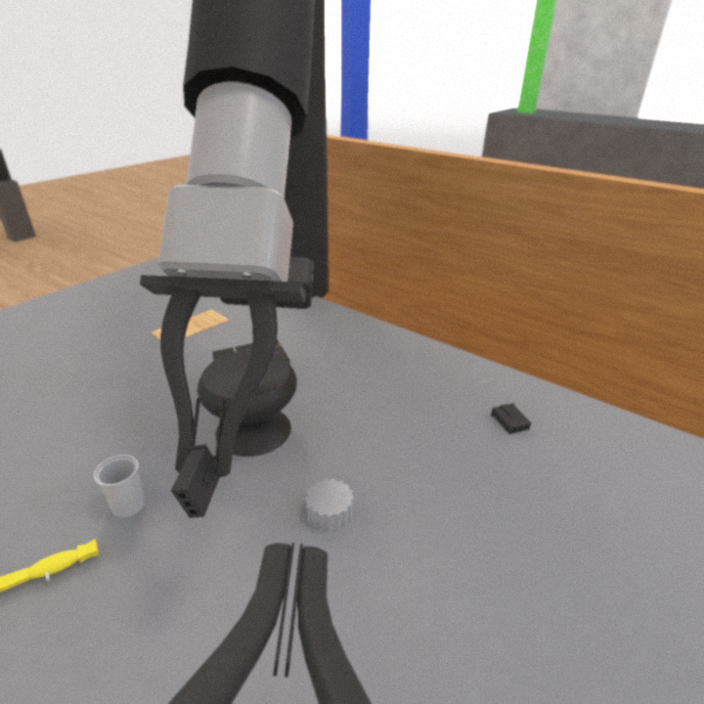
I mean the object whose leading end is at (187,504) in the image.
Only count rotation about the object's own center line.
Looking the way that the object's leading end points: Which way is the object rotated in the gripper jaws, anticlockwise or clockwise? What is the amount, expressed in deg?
15° clockwise

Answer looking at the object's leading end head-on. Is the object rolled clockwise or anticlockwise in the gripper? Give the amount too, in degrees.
15° anticlockwise

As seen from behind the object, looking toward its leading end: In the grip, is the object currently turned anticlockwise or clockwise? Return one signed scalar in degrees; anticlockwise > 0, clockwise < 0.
-15

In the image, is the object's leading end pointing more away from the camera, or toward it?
Toward

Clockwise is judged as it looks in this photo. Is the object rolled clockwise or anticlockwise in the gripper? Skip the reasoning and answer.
Anticlockwise
